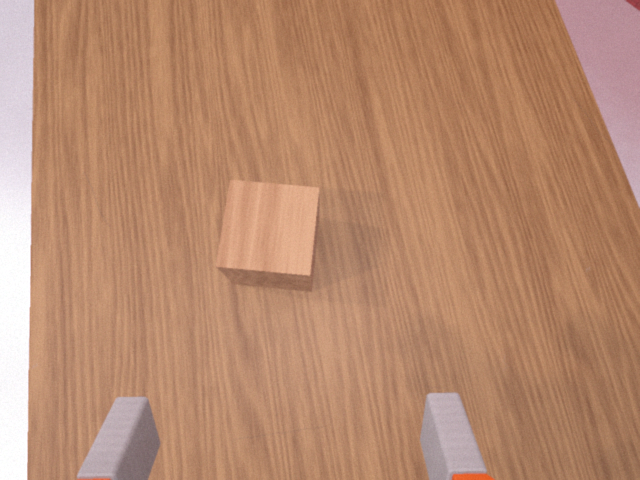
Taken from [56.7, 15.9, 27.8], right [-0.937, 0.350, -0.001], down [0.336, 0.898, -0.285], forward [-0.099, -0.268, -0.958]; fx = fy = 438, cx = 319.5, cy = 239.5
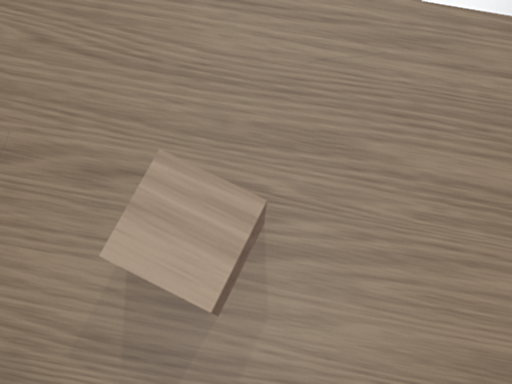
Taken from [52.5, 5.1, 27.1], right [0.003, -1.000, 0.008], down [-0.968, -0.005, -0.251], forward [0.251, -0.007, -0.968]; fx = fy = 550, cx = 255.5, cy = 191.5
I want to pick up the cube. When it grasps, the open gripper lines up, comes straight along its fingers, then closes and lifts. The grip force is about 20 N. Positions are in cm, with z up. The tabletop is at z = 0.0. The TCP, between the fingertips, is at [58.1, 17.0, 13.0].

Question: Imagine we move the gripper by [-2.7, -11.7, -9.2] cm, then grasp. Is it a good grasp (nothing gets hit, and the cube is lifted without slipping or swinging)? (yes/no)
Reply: yes

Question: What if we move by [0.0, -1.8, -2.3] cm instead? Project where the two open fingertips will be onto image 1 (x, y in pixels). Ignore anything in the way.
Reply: [165, 365] and [389, 363]

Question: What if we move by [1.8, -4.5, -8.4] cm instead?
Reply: [158, 329] and [319, 327]

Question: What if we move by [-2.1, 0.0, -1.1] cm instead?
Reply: [226, 394] and [471, 391]

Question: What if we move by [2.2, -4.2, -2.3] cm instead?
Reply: [93, 326] and [311, 323]

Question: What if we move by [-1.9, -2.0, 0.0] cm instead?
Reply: [196, 338] and [450, 334]

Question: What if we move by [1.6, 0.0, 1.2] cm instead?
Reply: [84, 447] and [380, 443]

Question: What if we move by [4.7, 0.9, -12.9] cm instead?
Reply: [160, 441] and [305, 439]
